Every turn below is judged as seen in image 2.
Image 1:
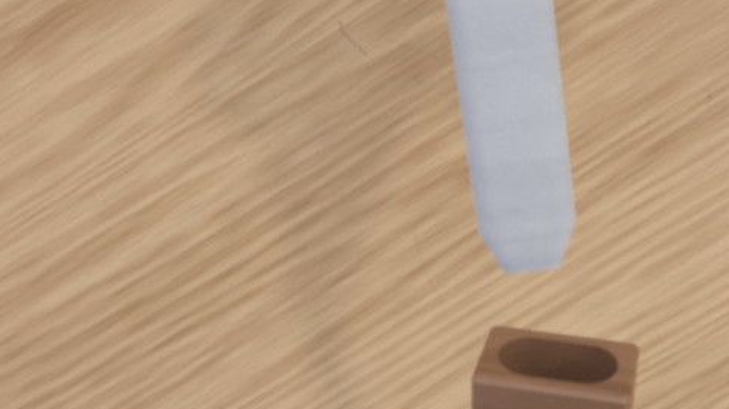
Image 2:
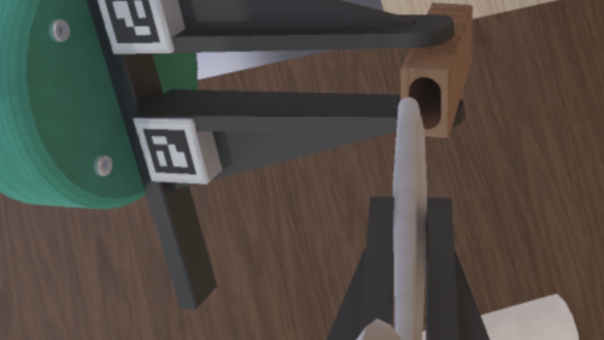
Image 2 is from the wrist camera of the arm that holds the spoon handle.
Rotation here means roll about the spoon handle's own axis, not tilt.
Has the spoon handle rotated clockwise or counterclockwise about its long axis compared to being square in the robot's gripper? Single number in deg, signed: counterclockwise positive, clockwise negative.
14
